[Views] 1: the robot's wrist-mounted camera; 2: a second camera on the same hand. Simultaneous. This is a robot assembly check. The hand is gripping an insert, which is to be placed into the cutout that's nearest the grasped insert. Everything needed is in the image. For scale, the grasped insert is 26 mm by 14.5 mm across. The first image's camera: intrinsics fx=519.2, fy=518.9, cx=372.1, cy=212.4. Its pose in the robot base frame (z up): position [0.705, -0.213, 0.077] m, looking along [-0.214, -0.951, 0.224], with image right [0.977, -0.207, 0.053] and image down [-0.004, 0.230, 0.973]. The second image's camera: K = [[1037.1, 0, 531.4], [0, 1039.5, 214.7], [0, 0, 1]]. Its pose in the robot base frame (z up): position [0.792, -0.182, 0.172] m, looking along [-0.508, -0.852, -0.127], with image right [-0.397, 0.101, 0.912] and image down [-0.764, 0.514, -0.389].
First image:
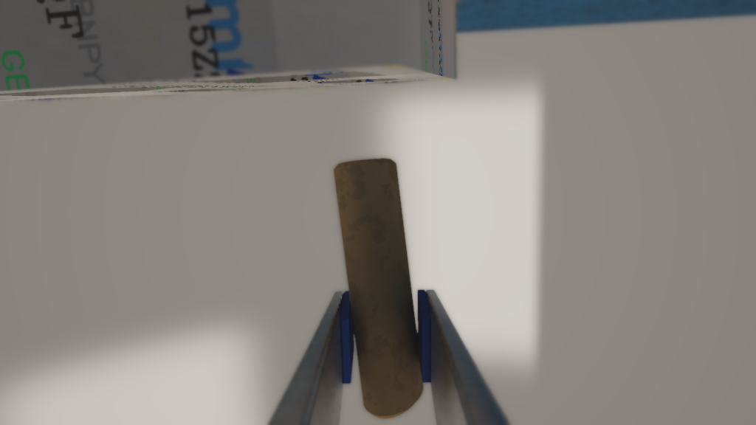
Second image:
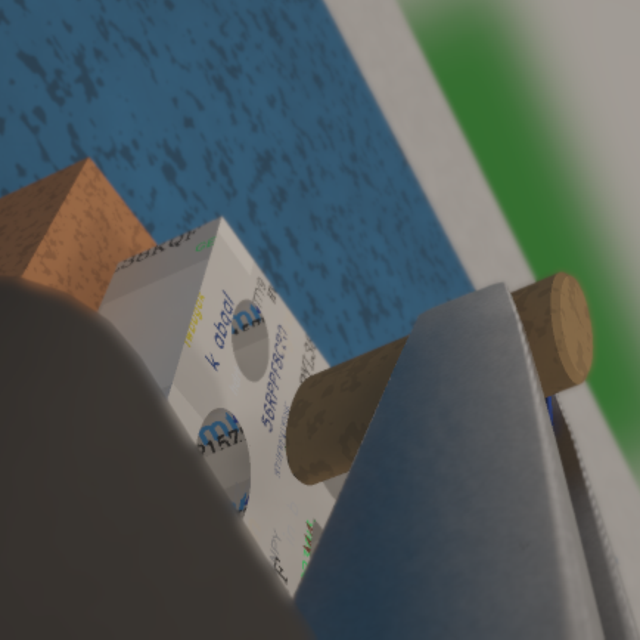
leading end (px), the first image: [365, 161]
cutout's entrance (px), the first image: [358, 81]
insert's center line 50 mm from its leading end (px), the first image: [390, 365]
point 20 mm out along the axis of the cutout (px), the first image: [363, 167]
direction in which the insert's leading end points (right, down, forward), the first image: [-0.12, -0.99, -0.05]
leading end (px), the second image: [309, 429]
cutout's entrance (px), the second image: [223, 468]
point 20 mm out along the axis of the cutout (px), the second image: [315, 430]
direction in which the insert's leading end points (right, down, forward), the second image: [-0.87, 0.38, 0.31]
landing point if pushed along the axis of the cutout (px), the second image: [223, 464]
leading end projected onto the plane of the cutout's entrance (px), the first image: [360, 81]

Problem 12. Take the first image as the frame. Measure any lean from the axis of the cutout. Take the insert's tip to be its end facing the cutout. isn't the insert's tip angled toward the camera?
no

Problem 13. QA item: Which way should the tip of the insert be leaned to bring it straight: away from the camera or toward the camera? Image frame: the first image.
The tip should be leaned 10° toward the camera.

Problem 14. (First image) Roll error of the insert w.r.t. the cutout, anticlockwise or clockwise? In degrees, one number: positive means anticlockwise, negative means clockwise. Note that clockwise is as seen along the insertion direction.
-1

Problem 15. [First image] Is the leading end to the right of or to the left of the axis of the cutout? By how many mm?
right, 0.4 mm

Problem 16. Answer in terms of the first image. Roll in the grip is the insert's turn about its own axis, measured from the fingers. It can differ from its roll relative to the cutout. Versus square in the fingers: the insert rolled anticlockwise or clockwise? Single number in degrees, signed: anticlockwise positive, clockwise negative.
+11

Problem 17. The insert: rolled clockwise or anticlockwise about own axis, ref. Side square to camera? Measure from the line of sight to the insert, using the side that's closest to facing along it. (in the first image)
anticlockwise

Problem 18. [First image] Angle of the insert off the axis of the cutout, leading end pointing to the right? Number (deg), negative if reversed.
-4

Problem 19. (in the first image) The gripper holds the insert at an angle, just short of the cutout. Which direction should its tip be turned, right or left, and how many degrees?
Right, 4 degrees

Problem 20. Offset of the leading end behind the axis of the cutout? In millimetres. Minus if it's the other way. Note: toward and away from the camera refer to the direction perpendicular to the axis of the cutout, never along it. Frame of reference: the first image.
+0.6

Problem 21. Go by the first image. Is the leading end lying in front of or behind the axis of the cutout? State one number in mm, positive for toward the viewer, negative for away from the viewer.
-0.6
